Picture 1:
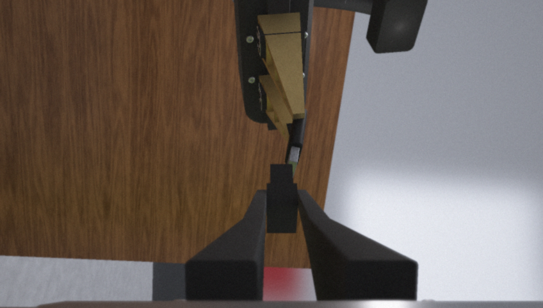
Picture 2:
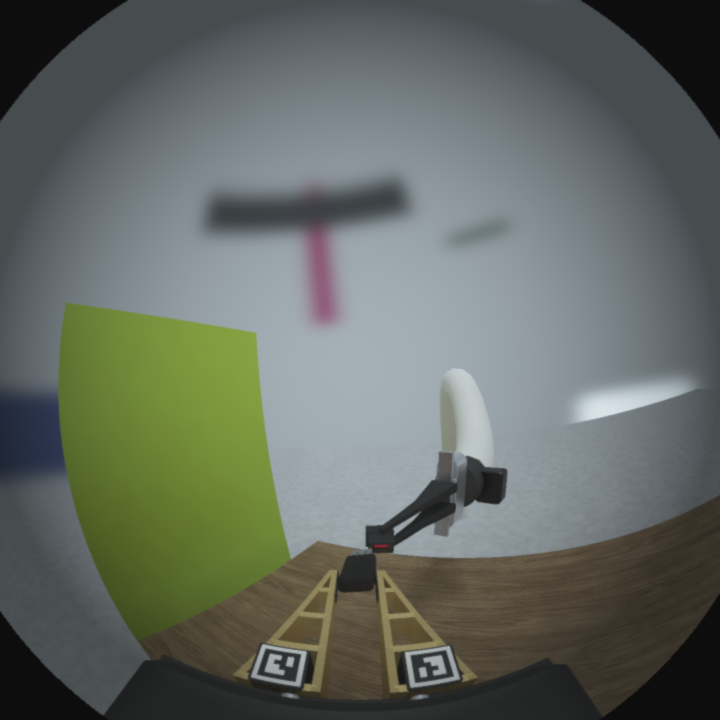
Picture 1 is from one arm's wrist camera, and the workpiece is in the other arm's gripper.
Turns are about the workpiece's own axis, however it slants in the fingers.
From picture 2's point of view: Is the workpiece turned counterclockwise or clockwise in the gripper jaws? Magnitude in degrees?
Counterclockwise, 9 degrees
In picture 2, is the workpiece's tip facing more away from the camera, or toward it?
Away
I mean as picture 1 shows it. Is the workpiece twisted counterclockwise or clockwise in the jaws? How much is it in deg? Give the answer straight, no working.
Clockwise, 9 degrees
